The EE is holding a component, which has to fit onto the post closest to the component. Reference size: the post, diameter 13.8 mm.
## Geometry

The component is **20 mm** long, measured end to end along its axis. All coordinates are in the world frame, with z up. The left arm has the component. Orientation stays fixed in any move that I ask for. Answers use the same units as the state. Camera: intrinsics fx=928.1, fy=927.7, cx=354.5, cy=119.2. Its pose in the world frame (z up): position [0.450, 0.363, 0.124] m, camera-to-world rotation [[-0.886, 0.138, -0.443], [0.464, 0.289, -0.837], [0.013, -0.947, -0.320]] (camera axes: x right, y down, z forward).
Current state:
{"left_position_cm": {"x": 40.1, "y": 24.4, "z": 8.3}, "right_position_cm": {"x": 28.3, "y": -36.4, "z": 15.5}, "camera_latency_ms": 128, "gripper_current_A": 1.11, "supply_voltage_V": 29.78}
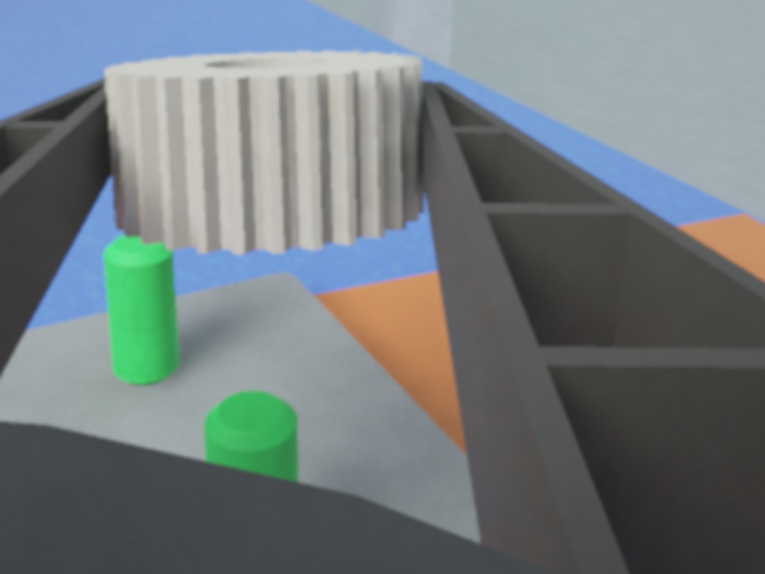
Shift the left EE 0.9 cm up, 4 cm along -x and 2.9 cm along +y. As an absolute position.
{"x": 36.1, "y": 27.3, "z": 9.2}
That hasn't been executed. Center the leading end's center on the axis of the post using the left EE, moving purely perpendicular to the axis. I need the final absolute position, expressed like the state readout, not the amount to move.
{"x": 40.5, "y": 24.4, "z": 8.3}
